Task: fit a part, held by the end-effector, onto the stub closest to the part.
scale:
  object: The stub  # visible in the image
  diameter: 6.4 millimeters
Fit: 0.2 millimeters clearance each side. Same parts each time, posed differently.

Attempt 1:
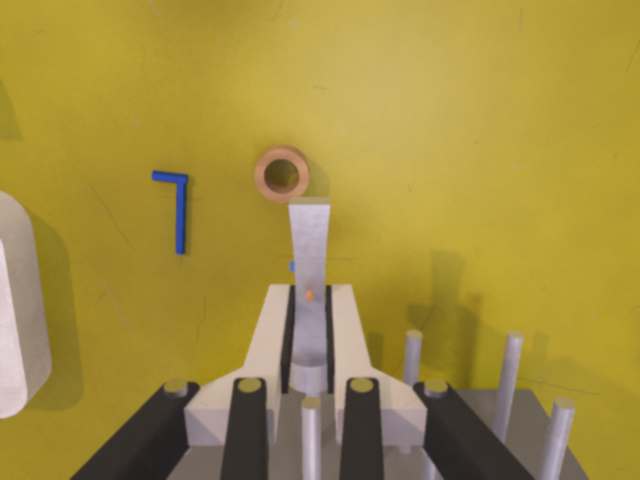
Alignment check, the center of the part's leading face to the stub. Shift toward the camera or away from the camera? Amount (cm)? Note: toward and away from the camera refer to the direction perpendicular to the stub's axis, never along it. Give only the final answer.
0.0 cm
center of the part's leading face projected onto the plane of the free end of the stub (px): (311, 402)
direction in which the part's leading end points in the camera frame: [0.00, 0.93, 0.36]

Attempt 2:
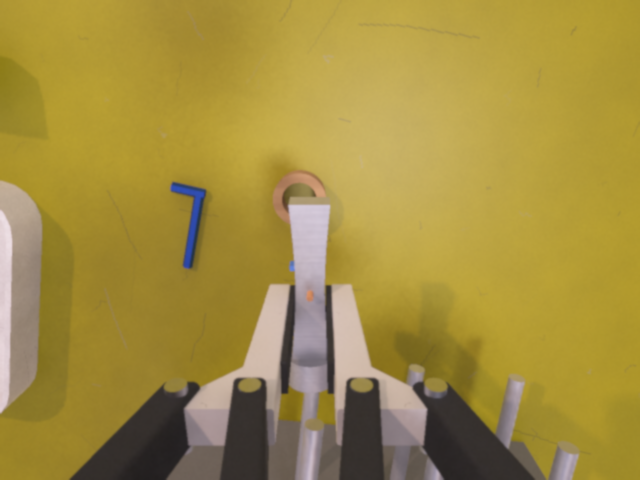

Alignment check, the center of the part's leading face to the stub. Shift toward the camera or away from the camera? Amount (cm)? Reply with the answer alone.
0.4 cm toward
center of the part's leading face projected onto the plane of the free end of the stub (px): (306, 416)
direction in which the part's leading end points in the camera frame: [0.00, 0.93, 0.36]

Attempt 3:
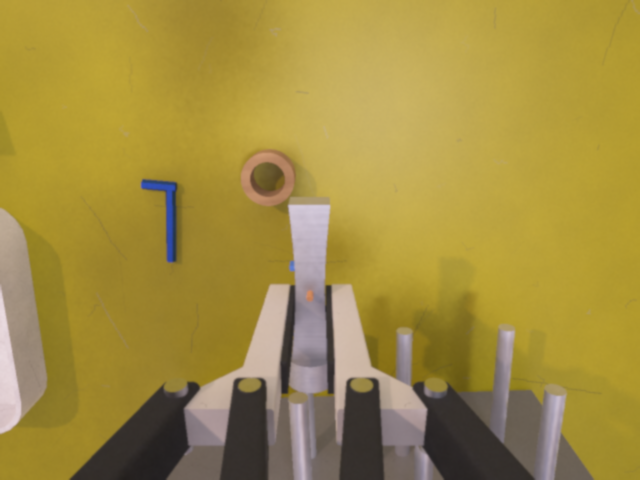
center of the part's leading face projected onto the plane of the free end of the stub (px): (312, 397)
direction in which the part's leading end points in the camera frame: [0.00, 0.93, 0.36]

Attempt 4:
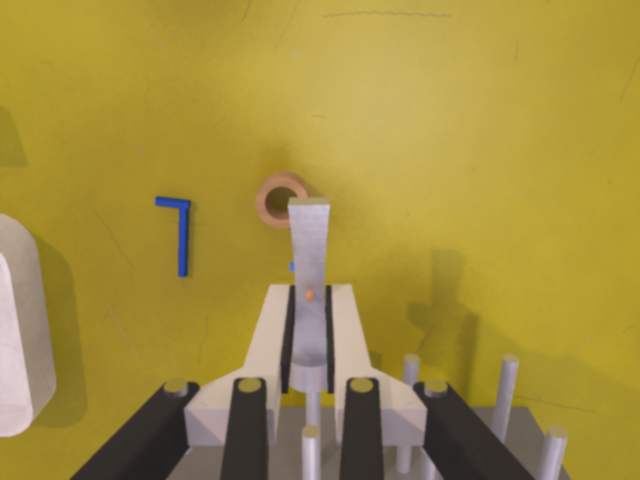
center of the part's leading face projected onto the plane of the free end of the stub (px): (311, 431)
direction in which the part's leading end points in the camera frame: [0.00, 0.93, 0.36]

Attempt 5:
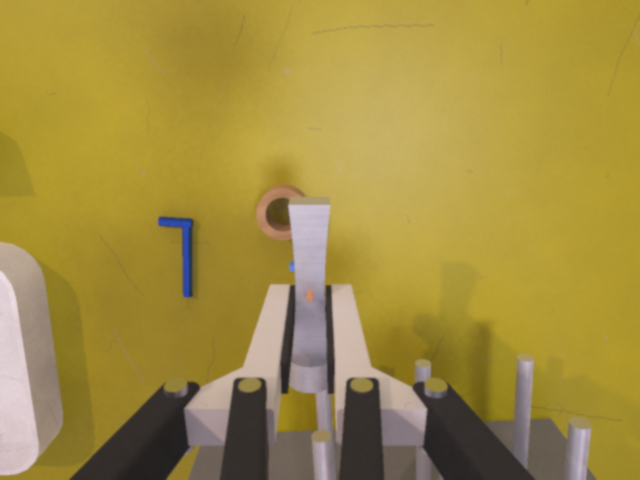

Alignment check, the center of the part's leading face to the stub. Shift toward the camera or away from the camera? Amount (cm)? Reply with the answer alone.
0.3 cm toward
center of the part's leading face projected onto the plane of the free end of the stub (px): (314, 429)
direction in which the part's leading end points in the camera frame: [0.00, 0.93, 0.36]

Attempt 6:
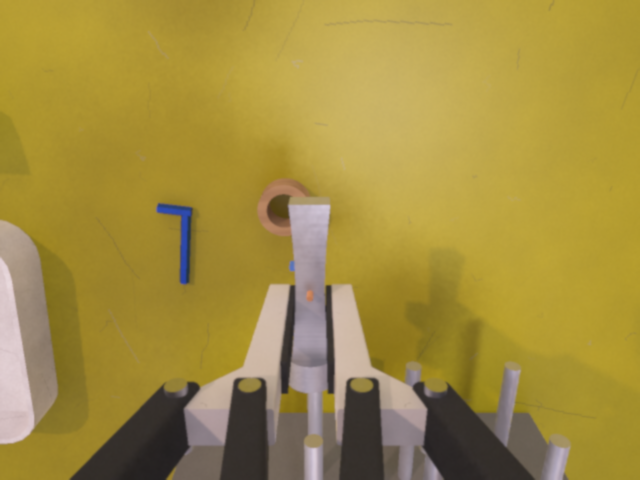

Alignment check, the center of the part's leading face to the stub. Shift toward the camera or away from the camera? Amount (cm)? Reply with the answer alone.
0.1 cm toward
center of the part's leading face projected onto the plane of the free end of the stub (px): (311, 438)
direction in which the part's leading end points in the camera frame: [0.00, 0.93, 0.36]

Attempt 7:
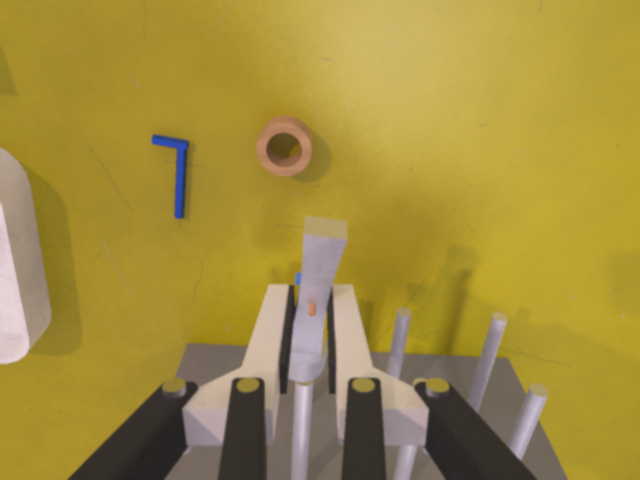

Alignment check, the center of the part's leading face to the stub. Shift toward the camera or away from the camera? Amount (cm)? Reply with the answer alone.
0.1 cm away
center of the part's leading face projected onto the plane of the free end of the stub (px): (299, 382)
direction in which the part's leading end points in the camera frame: [-0.13, 0.76, 0.64]

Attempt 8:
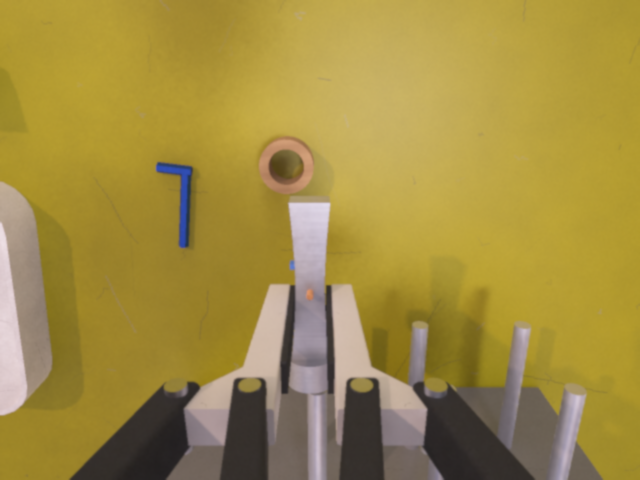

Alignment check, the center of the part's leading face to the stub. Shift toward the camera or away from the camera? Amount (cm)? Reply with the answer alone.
0.0 cm
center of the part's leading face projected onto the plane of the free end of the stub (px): (311, 389)
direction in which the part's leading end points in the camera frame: [0.00, 0.95, 0.33]
